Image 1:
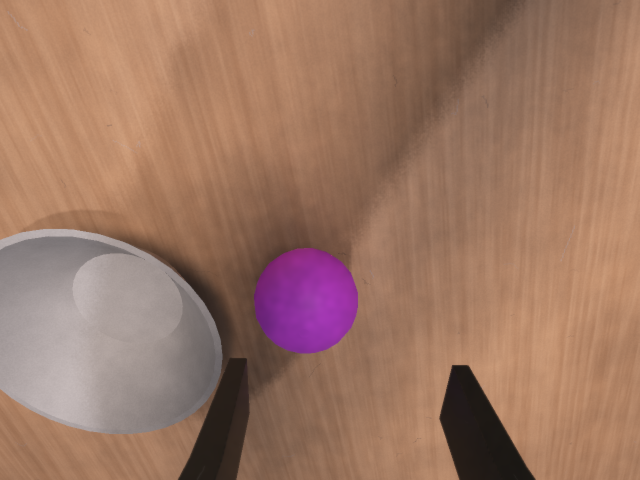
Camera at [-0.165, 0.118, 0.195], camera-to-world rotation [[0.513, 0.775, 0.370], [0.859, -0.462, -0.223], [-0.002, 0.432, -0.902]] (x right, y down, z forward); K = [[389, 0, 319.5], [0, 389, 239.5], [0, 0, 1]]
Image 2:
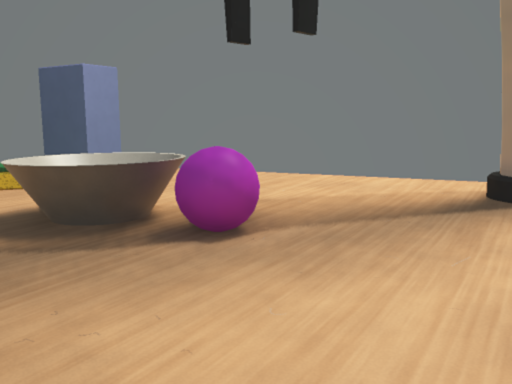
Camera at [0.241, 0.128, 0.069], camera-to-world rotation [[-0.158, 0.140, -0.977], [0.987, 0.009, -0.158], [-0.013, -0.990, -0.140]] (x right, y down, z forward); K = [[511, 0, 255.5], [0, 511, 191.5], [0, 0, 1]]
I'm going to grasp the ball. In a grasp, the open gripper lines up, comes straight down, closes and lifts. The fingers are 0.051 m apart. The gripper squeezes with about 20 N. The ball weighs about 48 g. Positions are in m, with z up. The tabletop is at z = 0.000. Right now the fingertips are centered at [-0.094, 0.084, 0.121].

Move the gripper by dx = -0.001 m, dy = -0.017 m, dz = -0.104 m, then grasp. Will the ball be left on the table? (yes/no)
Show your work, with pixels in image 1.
Open fingertips: [253, 240] and [354, 244]
Their height above the table: 0.017 m
Way in: clear.
The fingers overlap it by 0.028 m from their tips.
They meet a corner or a slope.
That's too steep for friction to hold.
Answer: yes
